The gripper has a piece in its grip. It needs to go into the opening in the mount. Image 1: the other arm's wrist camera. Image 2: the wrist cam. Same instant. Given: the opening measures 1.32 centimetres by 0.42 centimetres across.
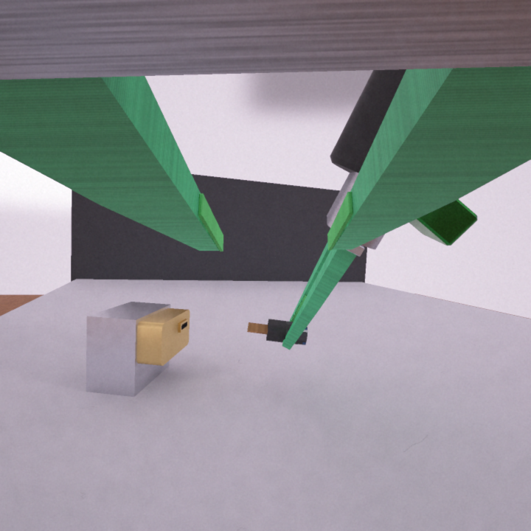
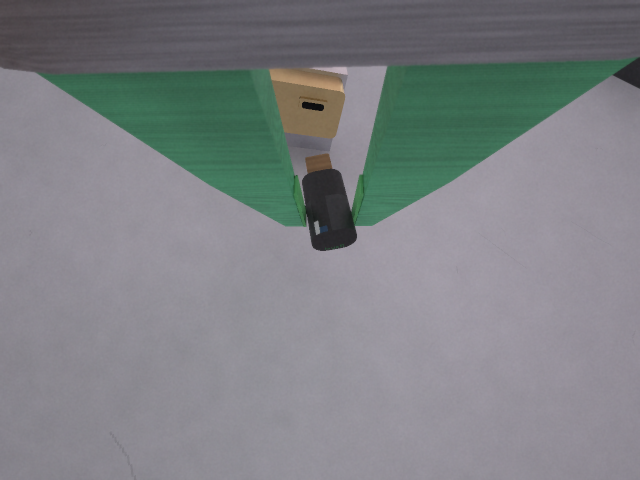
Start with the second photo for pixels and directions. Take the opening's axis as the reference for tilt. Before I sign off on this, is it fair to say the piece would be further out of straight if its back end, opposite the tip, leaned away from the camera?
Yes
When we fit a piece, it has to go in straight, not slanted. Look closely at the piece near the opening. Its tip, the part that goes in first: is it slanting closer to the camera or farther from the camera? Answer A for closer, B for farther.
A
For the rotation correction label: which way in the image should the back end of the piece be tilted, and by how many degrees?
Left, 6°
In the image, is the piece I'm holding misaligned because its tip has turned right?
No
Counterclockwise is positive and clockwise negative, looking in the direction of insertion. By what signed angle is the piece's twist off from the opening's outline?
+17°
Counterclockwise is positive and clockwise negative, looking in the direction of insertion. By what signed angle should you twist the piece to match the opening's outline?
-17°
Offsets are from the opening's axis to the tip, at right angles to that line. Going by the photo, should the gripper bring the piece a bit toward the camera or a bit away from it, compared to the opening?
A bit away from the camera, 2.9 mm.
